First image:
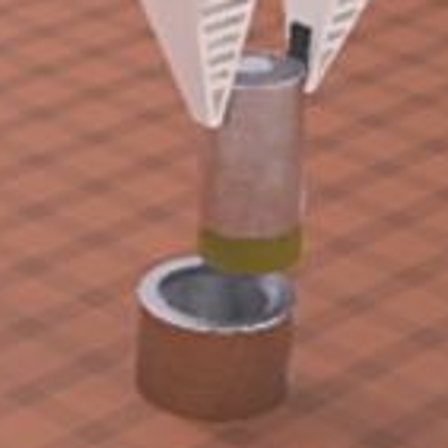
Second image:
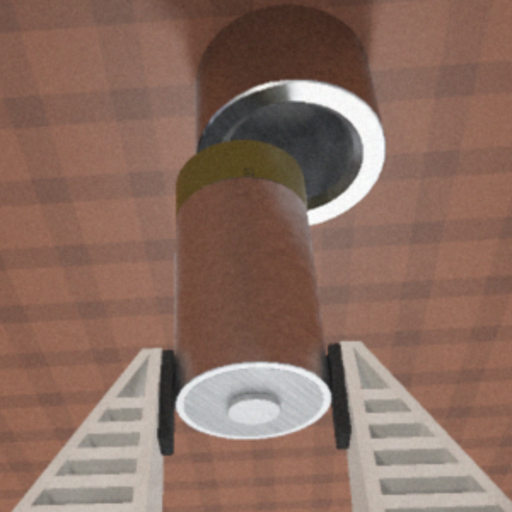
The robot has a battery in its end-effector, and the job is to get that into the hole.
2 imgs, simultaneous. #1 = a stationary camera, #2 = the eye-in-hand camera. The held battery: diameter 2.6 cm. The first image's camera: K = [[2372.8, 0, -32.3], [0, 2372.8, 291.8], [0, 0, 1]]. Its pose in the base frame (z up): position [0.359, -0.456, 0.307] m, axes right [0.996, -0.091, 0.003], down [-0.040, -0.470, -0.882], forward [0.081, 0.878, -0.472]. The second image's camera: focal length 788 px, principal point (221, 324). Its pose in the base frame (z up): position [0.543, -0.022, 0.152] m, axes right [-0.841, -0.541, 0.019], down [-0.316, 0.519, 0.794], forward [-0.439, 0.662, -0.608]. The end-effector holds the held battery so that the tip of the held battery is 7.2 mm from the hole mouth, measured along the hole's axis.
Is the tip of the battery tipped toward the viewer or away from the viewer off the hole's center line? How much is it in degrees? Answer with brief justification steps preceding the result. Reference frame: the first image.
If it were straight, the battery would be seen about 63° from end-on
It's seen about 64° from end-on
Its back end leans 64 - 63 = 1° away from the viewer, so its tip points toward the viewer
Answer: toward, 1 degree
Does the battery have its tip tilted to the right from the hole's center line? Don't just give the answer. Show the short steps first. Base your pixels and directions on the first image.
Tip at (249, 254)
50 mm back along its center line: (252, 68)
If it were straight, that would be at (261, 70)
The difference has a component of 9.4 px to the left
At about 4.15 px/mm, that's 9.4 / 4.15 = 2.3 mm
Its back end leans asin(2.3 / 50) = 3° that way, so its tip points to the right
Answer: yes
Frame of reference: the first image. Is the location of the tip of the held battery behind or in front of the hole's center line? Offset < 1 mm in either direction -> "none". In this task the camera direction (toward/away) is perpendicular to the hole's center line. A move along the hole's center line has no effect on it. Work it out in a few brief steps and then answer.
The first image: tip at (249, 254), hole at (217, 291)
The second image: tip at (239, 187), hole at (290, 161)
Let g be the gap along the axis, d the offset away from the first image's camera, and s the offset to the right in the first image
s ≈ 7.4 mm
In the first image it looks 10.0 mm out along the axis: 0.88 g + 0.47 d = 10.0
In the second image it looks -10.7 mm across the axis (right is positive): -0.81 d - 0.59 s = -10.7
Solving: g = 7.2 mm, d = 7.8 mm
Answer: behind
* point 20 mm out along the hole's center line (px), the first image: (221, 220)
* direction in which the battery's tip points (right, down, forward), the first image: [0.04, 0.90, 0.44]
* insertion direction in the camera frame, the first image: [0.00, 0.88, 0.47]
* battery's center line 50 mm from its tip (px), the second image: (253, 405)
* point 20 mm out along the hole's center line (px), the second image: (297, 231)
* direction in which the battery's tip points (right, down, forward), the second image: [-0.03, -0.82, 0.57]
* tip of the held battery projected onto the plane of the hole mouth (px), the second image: (238, 163)
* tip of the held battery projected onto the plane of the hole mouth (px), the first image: (247, 279)
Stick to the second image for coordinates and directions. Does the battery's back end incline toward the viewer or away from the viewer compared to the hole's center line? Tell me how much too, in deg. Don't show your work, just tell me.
away, 3 degrees
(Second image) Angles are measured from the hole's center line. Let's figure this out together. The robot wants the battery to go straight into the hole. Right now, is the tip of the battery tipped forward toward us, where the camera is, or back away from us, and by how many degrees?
Forward toward us, 3 degrees.
